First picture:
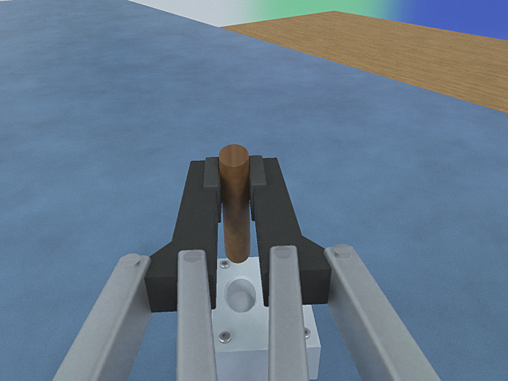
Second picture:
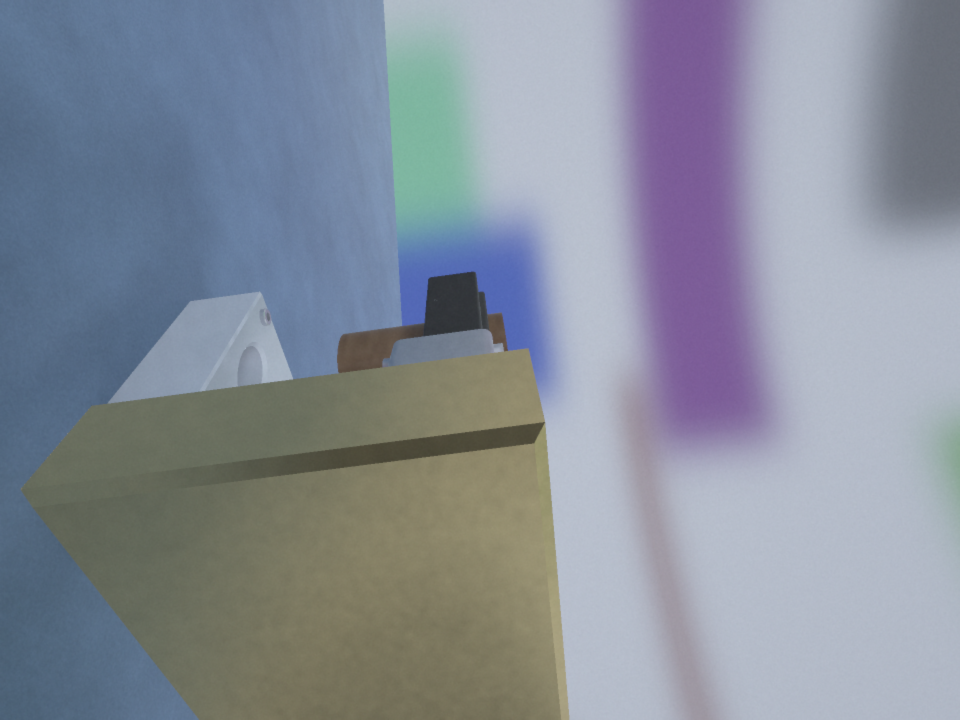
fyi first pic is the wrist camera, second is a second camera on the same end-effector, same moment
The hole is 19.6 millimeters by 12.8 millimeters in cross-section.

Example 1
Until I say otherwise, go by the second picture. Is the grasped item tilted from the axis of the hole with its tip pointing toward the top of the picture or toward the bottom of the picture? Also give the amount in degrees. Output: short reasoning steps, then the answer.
Tip at (344,357)
30 mm back along its center line: (458,342)
If it were straight, that would be at (458,342)
The difference has a component of 0.1 px toward the top of the picture
At about 3.86 px/mm, that's 0.1 / 3.86 = 0.0 mm
Its back end leans asin(0.0 / 30) = 0° that way
Answer: 0°
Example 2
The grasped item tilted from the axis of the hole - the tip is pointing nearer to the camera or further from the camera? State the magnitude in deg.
0°
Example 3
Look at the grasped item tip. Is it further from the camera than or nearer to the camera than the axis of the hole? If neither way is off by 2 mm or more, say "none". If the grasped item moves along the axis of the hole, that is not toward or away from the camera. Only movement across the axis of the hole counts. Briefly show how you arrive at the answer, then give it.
The second picture: tip at (344,357), hole at (253,374)
The first picture: tip at (237,248), hole at (241,293)
Let g be the gap along the axis, d the offset away from the second picture's camera, and s the offset downward in the second picture
s ≈ -1.1 mm
In the second picture it looks 22.3 mm out along the axis: 0.92 g + 0.39 d = 22.3
In the first picture it looks -0.8 mm across the axis (right is positive): 0.52 d + 0.86 s = -0.8
Solving: g = 24.1 mm, d = 0.3 mm
Answer: none
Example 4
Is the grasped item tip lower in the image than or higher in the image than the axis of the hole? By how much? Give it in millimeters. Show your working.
Tip at (344,357), hole at (253,374)
Gap along the axis ≈ 24.1 mm
Pushed straight in, it lands at (253,370)
Its miss has a component of 4.1 px toward the top of the picture
Scale that way ≈ 3.84 px/mm
Offset = 4.1 / 3.84 = 1.1 mm
Answer: 1.1 mm higher
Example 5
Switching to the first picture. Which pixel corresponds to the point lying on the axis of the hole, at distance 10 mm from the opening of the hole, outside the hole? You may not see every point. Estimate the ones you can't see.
(240,276)
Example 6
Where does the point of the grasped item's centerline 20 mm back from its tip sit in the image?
(235,207)
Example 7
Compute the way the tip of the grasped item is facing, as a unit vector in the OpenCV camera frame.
[0.02, 0.85, 0.53]
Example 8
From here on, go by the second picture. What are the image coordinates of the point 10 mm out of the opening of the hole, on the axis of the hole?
(291,369)
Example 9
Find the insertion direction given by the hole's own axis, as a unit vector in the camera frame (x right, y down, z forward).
[-0.99, 0.13, 0.02]
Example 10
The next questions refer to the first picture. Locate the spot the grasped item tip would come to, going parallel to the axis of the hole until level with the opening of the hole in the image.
(239,291)
